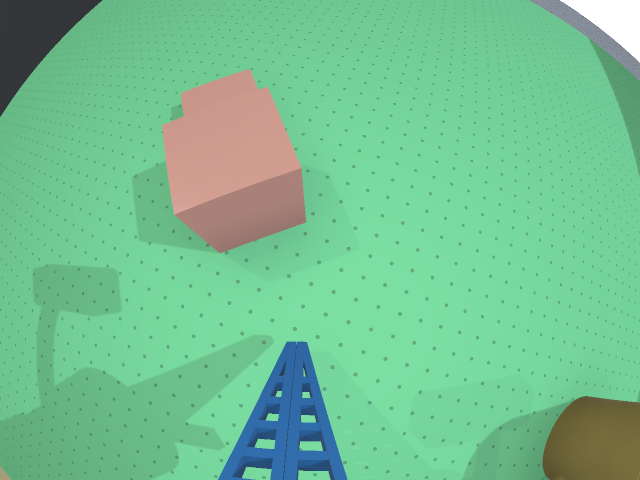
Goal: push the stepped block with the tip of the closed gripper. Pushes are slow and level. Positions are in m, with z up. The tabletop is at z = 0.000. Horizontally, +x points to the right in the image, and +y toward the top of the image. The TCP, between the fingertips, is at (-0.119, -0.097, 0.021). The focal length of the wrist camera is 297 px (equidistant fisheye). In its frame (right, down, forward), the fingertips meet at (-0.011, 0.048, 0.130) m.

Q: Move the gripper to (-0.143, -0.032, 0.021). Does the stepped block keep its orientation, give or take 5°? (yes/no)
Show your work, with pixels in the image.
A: The push goes from (296, 345) to (251, 212).
In the image, it goes mostly up.
The center of mass is at (234, 156).
The push's line passes through the center of mass.
Pushing up, through the center of mass, slides it with almost no turn.
Answer: yes
